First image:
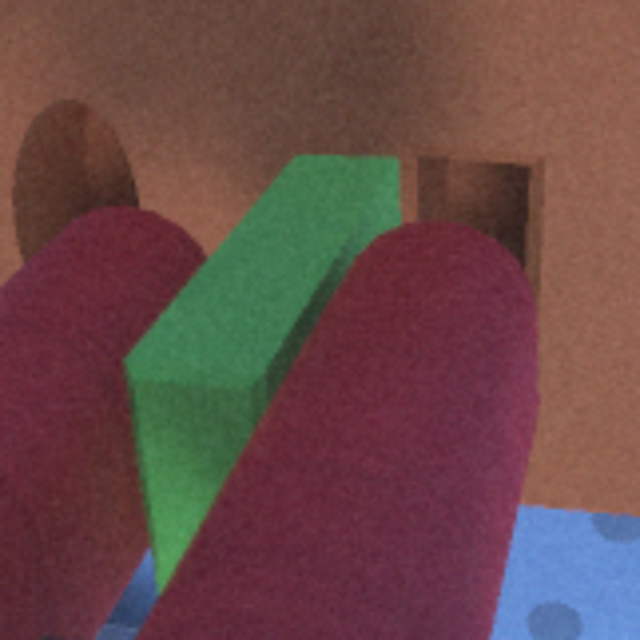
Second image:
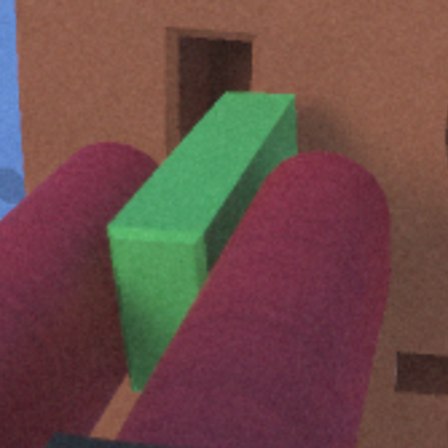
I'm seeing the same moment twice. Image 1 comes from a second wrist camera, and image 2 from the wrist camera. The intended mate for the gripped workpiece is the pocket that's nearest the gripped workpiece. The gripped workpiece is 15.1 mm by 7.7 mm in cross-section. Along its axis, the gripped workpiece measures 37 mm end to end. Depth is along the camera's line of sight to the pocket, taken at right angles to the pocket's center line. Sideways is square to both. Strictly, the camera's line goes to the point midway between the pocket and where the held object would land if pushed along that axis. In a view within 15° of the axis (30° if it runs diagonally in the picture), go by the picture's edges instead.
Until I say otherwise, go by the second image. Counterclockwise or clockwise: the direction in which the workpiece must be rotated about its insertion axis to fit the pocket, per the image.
clockwise

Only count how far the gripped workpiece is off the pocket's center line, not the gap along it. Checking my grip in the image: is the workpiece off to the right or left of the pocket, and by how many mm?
Right, 8 mm

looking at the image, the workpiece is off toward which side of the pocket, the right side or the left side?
the right side

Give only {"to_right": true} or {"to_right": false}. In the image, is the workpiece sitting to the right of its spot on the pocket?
{"to_right": true}

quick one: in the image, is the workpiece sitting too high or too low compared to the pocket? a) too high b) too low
b

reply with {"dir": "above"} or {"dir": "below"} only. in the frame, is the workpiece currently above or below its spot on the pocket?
{"dir": "below"}
